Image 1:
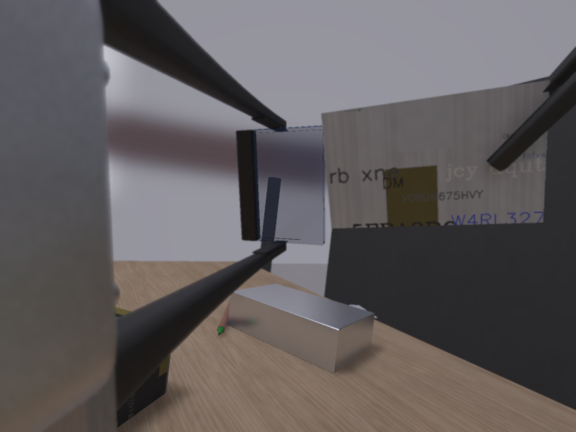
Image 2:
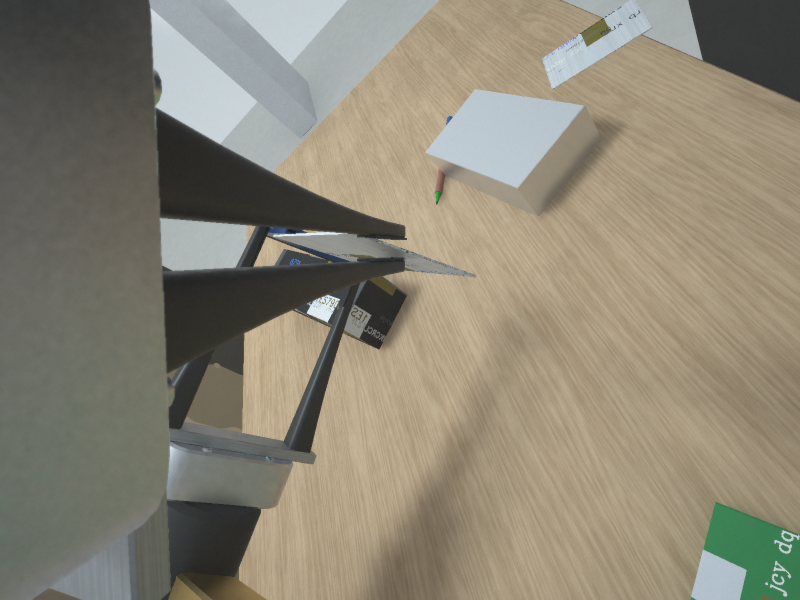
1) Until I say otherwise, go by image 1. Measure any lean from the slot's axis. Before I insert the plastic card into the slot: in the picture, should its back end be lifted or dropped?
Dropped
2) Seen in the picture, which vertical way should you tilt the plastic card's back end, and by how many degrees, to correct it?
Down, 4°
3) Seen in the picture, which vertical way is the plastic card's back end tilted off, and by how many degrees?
Up, 4°
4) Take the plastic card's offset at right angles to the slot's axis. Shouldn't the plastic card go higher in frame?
No
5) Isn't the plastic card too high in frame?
Yes
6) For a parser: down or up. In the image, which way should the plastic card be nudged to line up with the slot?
down
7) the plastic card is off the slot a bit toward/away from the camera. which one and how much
toward, 4.5 mm
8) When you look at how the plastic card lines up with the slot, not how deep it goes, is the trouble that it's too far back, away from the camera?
No
